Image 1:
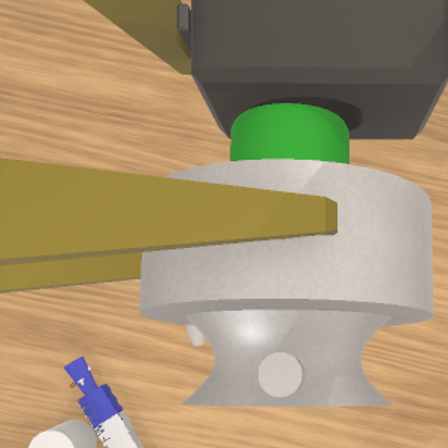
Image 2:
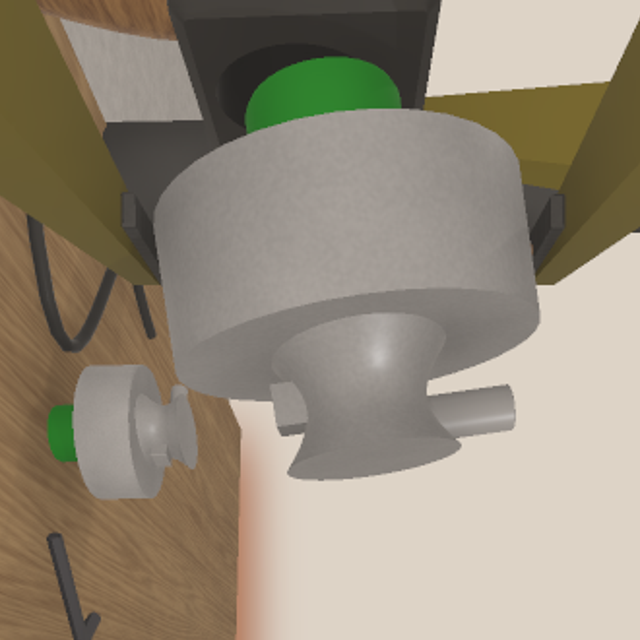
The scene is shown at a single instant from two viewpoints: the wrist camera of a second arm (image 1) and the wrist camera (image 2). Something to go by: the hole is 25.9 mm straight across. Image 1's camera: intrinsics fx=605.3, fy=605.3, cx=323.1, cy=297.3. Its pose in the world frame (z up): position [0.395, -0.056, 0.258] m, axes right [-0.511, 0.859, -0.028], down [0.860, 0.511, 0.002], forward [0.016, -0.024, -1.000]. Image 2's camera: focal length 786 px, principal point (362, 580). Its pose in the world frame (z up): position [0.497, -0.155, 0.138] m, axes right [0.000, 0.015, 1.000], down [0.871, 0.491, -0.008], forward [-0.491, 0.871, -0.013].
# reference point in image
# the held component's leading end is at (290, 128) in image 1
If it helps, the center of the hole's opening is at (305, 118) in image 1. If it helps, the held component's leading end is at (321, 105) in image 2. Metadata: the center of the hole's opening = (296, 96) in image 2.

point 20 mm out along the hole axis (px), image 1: (305, 210)
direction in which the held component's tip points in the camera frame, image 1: [0.00, -0.99, 0.14]
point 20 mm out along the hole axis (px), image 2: (303, 220)
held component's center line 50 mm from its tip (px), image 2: (367, 417)
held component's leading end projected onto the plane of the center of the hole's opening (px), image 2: (320, 83)
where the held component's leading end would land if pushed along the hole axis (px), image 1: (290, 112)
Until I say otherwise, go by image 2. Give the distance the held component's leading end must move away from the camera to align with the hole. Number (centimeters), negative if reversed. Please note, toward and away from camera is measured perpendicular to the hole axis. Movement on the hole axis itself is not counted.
0.3
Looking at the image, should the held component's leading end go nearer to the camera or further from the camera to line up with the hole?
further
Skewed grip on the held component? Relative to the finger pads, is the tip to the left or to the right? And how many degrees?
left, 8°
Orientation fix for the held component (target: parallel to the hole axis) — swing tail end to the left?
yes
